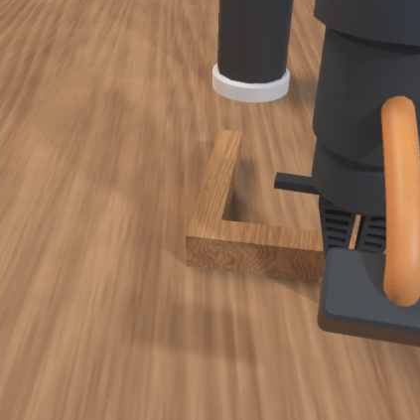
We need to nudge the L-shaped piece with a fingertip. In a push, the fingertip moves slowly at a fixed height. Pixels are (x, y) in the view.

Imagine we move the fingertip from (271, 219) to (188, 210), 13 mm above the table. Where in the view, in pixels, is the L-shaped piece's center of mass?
(248, 215)

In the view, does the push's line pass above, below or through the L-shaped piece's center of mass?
Through it

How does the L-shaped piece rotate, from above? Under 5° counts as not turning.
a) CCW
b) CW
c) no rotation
c
